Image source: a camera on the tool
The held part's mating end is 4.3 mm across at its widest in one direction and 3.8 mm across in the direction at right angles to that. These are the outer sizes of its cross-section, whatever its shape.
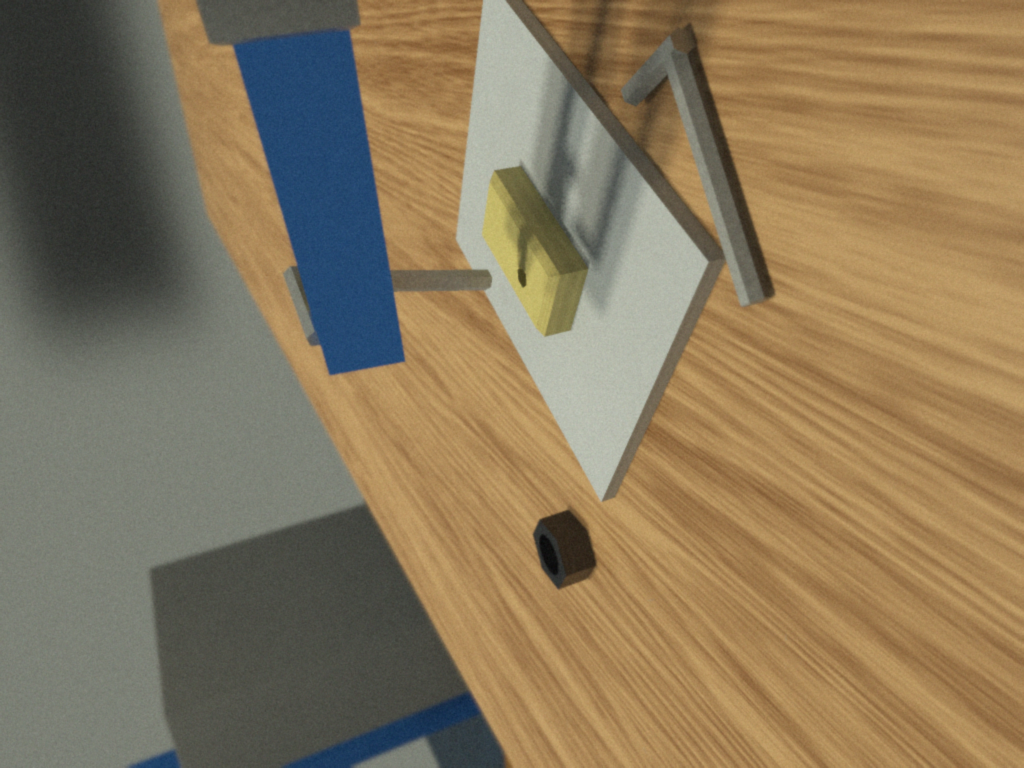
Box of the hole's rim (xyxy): [517, 266, 526, 287]

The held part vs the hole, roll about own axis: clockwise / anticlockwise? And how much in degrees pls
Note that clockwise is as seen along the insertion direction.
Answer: Clockwise, 0.3°

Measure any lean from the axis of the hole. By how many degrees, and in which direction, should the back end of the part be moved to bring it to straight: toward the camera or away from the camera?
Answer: 10.8°, away from the camera

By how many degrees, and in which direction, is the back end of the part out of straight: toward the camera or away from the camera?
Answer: 10.8°, toward the camera
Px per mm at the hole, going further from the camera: 1.8
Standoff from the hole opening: 8 mm
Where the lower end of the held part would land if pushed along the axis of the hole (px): [521, 272]
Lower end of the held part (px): [487, 280]
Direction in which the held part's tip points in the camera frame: [0.84, -0.07, 0.53]
